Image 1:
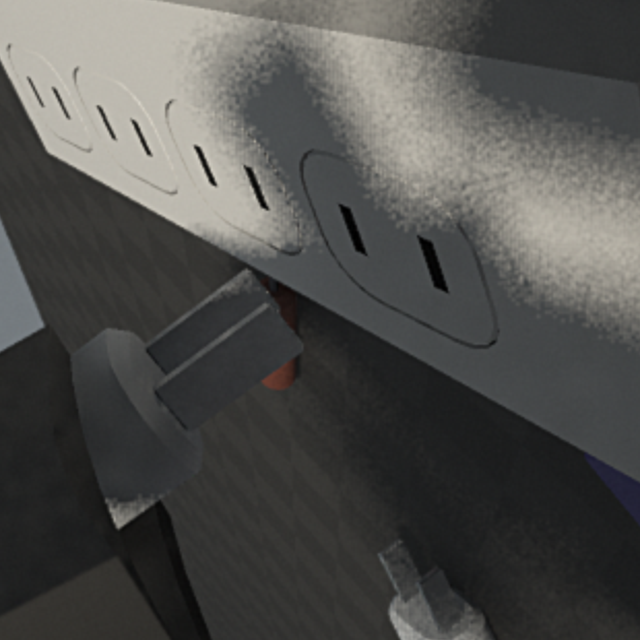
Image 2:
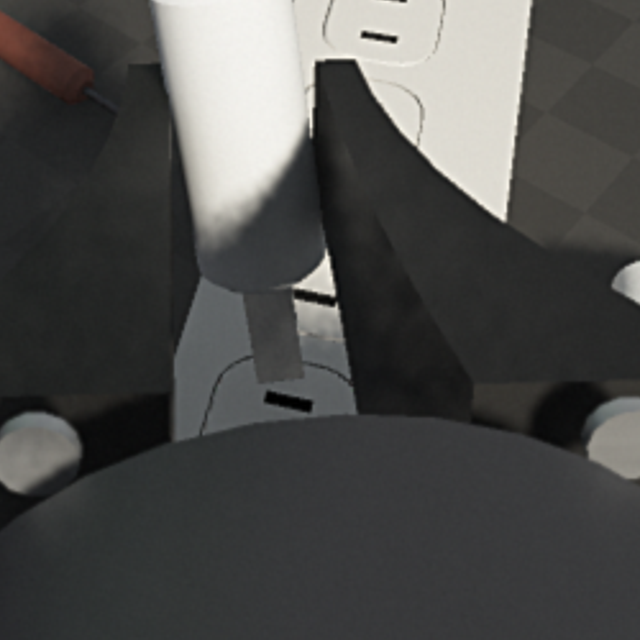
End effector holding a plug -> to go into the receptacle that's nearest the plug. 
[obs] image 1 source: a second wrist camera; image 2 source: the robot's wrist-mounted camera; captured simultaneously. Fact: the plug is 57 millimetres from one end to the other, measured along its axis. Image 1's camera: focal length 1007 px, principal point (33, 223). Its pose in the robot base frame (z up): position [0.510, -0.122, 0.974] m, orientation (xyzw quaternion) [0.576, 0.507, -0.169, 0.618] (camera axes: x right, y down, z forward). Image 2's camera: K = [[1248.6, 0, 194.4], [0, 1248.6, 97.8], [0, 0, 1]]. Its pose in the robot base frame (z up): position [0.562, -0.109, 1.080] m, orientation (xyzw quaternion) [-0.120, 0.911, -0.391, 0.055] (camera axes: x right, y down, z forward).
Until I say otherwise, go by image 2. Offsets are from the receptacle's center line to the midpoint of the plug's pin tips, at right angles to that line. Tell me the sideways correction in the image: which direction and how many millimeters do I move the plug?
Right, 1 mm

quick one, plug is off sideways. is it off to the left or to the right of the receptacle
to the left

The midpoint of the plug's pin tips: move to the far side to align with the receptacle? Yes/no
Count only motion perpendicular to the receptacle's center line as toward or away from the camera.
no

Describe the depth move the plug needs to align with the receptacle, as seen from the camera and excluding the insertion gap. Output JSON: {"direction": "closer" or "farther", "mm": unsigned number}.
{"direction": "closer", "mm": 6}

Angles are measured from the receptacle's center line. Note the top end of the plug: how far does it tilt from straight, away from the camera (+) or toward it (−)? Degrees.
18°

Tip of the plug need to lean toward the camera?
No

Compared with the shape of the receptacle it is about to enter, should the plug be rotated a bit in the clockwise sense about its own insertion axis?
Yes

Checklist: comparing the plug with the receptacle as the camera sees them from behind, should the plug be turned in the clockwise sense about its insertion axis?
Yes
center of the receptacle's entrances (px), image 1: (391, 246)
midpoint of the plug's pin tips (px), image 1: (275, 305)
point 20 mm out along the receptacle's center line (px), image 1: (247, 349)
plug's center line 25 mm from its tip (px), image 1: (102, 433)
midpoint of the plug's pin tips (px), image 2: (278, 350)
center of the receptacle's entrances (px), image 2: (279, 439)
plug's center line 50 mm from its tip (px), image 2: (224, 13)
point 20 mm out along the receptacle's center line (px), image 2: (285, 356)
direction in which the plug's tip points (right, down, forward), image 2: [0.16, 0.90, 0.41]
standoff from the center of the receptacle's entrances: 13 mm
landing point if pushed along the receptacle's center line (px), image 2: (274, 402)
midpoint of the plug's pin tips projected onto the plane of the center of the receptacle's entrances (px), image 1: (361, 244)

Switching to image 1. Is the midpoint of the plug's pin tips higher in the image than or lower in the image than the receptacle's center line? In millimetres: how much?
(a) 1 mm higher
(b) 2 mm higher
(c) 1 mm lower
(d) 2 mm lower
b

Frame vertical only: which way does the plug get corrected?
Toward the bottom
